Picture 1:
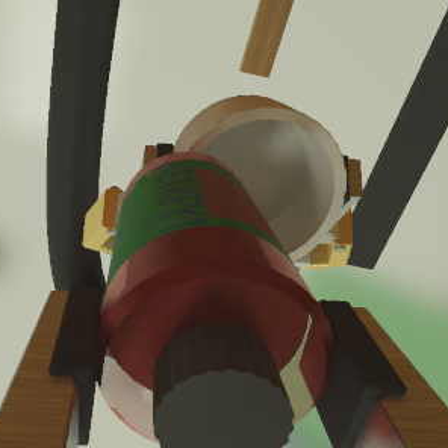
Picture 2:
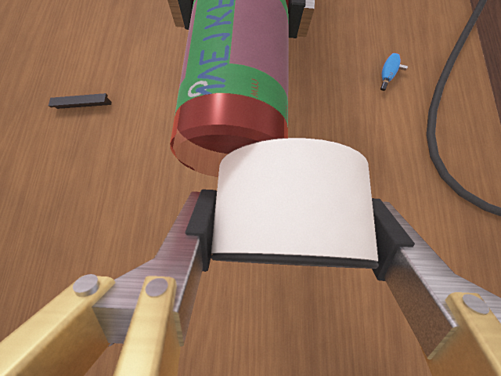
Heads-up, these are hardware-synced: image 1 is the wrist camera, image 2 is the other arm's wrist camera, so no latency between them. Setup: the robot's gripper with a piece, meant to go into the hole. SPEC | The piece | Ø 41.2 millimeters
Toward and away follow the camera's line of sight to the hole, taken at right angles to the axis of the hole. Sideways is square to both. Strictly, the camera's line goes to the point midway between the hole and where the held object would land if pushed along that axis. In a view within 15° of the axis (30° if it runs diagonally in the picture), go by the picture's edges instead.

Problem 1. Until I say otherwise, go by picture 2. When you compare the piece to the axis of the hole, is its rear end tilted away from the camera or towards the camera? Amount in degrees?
0 degrees
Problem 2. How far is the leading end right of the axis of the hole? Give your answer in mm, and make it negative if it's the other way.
-23
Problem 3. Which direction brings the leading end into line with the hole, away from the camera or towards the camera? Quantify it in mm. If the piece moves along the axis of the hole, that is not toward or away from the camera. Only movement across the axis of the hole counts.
Away, 9 mm
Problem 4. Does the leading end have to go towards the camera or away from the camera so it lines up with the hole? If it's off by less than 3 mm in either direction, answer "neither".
Away
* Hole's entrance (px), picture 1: (258, 196)
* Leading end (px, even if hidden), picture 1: (183, 214)
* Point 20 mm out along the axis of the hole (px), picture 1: (272, 217)
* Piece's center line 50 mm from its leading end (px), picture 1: (196, 284)
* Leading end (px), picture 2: (229, 161)
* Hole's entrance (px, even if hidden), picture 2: (290, 172)
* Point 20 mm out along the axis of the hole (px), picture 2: (290, 127)
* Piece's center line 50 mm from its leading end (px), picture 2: (238, 51)
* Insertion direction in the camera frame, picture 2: [-0.05, 0.95, -0.30]
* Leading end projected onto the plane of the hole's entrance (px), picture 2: (229, 161)
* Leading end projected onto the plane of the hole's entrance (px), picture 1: (183, 213)
